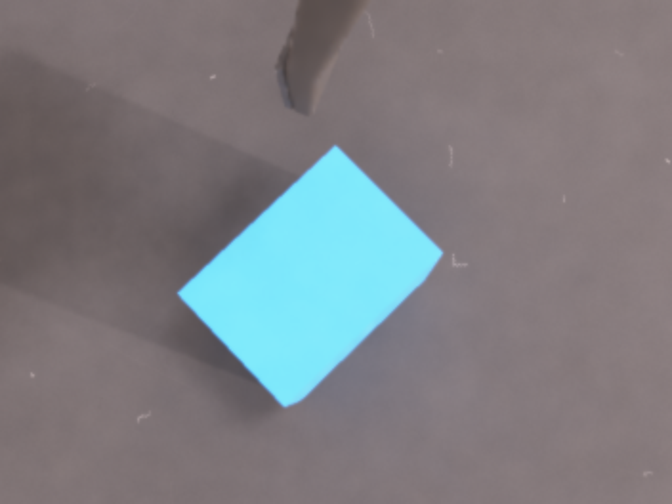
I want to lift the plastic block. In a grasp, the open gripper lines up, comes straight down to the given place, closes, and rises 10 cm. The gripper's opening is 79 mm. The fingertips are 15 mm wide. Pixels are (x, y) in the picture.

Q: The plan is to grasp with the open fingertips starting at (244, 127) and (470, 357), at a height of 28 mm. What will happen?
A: It's held firmly, and lifts cleanly.
